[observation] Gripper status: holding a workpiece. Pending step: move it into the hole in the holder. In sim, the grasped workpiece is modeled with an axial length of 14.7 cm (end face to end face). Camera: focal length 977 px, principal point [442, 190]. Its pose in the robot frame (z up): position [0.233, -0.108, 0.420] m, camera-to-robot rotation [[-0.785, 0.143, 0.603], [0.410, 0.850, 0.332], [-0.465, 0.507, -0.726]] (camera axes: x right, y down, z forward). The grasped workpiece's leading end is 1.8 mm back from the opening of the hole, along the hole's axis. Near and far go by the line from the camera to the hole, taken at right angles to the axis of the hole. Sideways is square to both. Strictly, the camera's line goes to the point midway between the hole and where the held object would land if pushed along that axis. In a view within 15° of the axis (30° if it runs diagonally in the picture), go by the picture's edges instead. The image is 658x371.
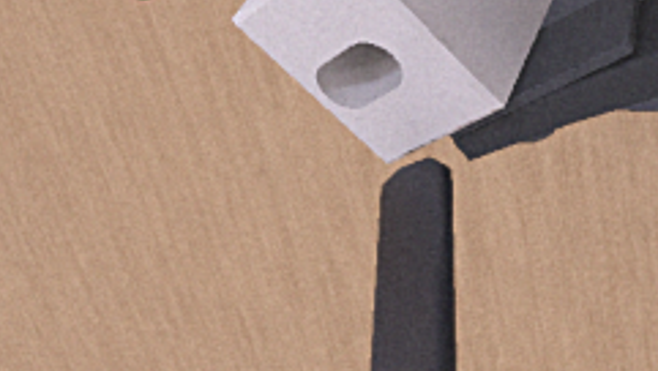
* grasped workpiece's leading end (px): [416, 168]
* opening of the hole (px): [358, 77]
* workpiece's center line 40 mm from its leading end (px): [413, 325]
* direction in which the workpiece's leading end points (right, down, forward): [-0.01, -0.66, 0.75]
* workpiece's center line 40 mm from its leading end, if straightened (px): [333, 333]
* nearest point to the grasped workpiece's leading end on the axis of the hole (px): [354, 83]
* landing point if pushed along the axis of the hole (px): [419, 162]
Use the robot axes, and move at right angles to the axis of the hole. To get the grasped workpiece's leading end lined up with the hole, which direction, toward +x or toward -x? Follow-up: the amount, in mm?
-x, 0.9 mm
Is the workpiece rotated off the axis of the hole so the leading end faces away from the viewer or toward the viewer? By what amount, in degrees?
away, 15.5°
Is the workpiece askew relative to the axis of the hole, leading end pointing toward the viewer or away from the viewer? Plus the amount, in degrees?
away, 15.5°
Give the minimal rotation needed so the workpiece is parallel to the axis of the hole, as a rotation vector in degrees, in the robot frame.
[4, 20, -6]
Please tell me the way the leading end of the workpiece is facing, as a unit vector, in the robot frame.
[0.36, -0.32, -0.88]
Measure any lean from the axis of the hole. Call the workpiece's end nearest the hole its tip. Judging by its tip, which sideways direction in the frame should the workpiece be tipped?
Right
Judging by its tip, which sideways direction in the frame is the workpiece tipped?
Left
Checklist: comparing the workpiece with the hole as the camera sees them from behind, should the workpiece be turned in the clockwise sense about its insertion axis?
No
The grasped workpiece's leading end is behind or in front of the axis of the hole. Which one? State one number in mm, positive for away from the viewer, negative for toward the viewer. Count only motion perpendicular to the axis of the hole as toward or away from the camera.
+13.5
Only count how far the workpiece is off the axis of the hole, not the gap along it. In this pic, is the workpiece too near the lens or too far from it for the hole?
Too far
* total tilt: 21.7°
